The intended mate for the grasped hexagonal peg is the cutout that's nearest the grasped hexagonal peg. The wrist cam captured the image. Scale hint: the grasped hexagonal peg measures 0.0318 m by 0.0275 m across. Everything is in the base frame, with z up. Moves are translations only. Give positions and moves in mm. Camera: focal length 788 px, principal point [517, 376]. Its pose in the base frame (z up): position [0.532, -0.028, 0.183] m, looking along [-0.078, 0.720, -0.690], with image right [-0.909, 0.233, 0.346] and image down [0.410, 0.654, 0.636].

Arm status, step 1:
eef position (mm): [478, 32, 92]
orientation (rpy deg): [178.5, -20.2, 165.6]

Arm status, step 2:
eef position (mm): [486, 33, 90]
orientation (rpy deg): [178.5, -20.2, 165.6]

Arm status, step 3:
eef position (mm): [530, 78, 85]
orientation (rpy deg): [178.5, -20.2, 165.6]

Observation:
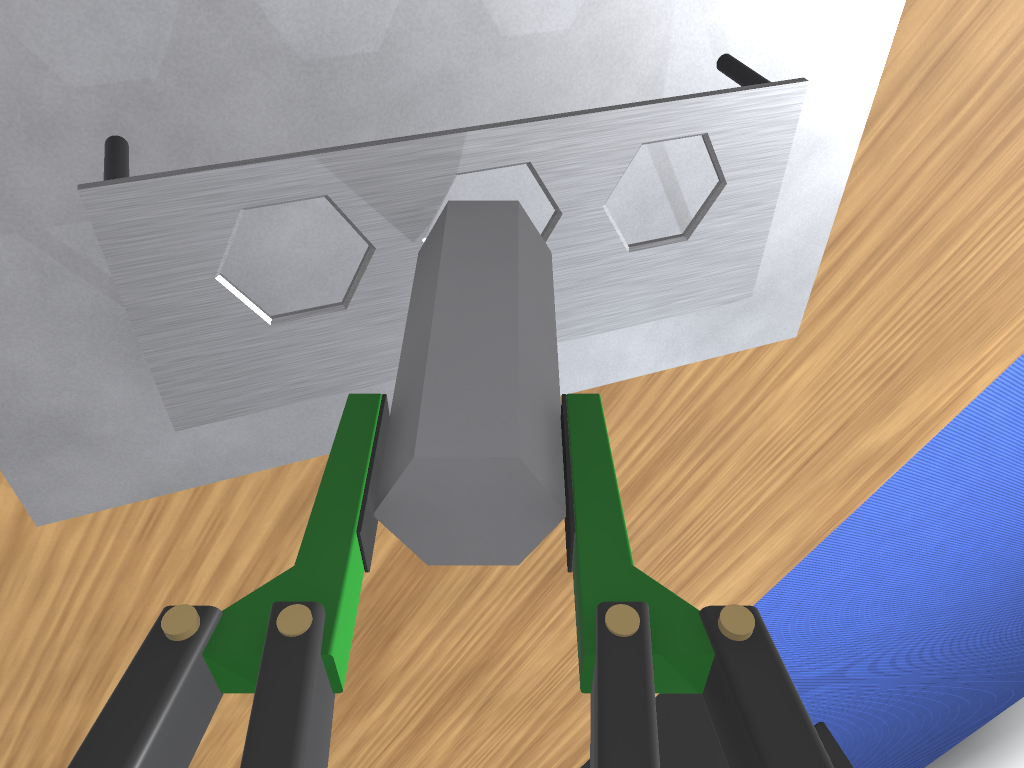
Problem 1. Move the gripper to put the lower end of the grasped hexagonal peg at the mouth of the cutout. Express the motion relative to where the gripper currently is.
[-6, 2, -10]
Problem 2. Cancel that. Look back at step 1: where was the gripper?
[478, 32, 92]
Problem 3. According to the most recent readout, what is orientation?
[178.5, -20.2, 165.6]
